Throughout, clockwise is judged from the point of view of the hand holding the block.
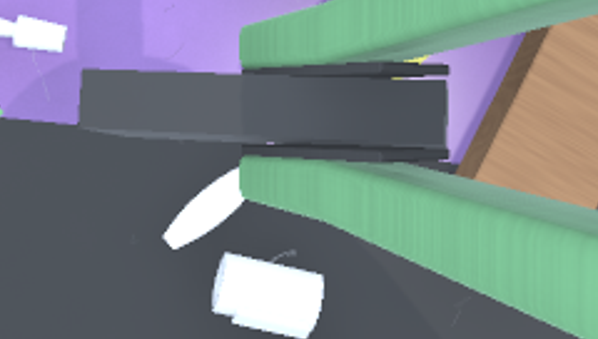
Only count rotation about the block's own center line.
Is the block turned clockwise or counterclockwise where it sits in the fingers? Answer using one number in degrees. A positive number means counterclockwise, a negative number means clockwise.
-5
